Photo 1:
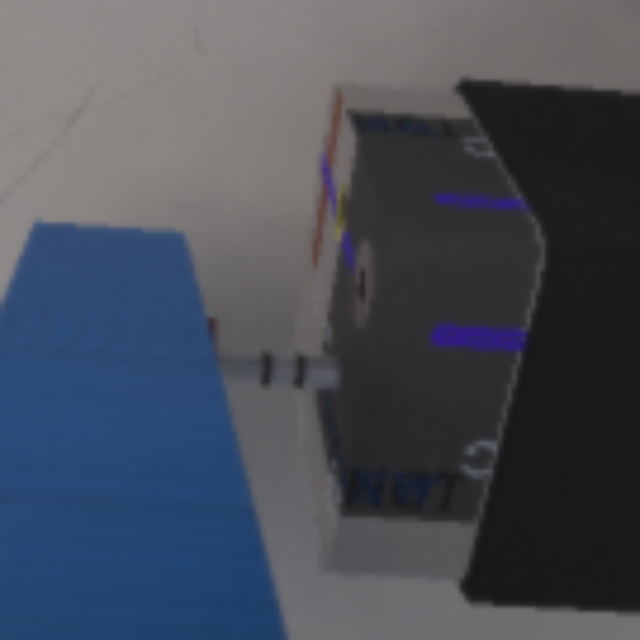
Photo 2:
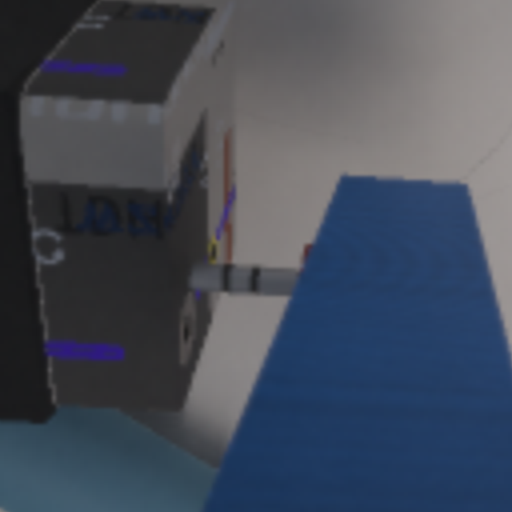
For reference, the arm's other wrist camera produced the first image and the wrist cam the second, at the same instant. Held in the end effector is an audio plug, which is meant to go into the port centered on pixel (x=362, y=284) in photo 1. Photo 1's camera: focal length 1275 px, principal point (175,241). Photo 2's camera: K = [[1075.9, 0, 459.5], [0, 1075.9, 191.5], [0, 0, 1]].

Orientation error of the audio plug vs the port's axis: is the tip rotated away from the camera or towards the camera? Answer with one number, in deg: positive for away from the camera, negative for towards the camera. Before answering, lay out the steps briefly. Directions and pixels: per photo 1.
If it were straight, the audio plug would be seen about 79° from end-on
It's seen about 79° from end-on
Its tail end leans 79 - 79 = 0°
Answer: 0

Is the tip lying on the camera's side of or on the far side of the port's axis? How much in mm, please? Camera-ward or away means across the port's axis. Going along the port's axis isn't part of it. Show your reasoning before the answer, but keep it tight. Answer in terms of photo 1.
Photo 1: tip at (341,373), port at (362,284)
Photo 2: tip at (189,276), port at (187,328)
Let g be the gap along the axis, d the offset away from photo 1's camera, and s the offset downward in photo 1
s ≈ 9.5 mm
In photo 1 it looks 1.6 mm out along the axis: 0.98 g + 0.2 d - 0.01 s = 1.6
In photo 2 it looks -6.4 mm across the axis (down is positive): -0.92 d - 0.39 s = -6.4
Solving: g = 1.1 mm, d = 2.9 mm
Answer: 2.9 mm to the far side

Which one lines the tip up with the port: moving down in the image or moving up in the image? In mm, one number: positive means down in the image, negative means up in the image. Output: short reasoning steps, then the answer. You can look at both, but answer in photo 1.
Tip at (341,373), port at (362,284)
Gap along the axis ≈ 1.1 mm
Pushed straight in, it lands at (351,374)
Its miss has a component of 90.1 px down in the image
Scale that way ≈ 9.51 px/mm
Offset = 90.1 / 9.51 = 9.5 mm
Answer: -9.5
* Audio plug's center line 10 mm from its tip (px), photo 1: (248,367)
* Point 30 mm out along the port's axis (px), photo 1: (75,264)
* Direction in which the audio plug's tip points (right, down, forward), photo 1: [1.00, 0.07, 0.05]
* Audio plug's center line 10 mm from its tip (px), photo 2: (270,281)
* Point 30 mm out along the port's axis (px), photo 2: (418,343)
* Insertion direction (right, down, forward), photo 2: [-1.00, -0.07, -0.05]
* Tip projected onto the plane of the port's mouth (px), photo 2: (180,275)
